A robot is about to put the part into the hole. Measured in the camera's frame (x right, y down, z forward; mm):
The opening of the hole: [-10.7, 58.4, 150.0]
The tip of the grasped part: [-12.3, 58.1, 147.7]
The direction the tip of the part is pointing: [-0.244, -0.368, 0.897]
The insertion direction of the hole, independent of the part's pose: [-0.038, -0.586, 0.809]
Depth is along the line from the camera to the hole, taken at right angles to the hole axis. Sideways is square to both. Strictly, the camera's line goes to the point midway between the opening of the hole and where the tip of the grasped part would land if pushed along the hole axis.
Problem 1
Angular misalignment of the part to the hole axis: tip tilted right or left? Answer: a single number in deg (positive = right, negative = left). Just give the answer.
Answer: -11.2
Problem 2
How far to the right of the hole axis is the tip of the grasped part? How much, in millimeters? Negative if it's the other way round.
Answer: -1.8
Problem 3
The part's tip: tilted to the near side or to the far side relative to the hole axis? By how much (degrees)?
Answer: far side, 14.2°
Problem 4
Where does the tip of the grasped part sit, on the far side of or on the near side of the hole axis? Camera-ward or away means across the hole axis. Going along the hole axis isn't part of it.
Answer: near side
